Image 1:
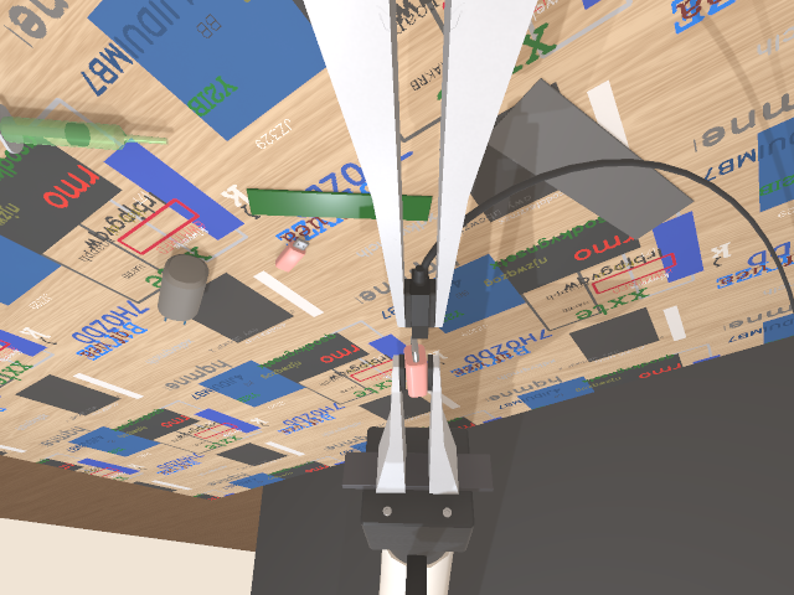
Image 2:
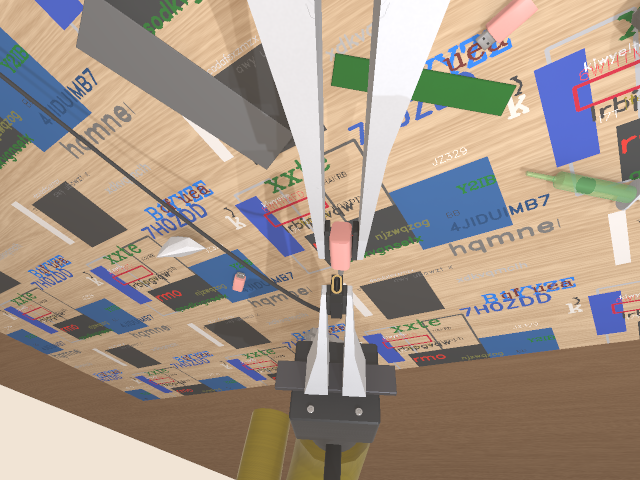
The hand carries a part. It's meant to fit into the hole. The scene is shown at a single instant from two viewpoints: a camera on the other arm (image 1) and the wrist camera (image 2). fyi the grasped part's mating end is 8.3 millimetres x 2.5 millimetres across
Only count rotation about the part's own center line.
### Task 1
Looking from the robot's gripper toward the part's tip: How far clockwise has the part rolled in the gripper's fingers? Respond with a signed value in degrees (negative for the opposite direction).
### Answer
7.0
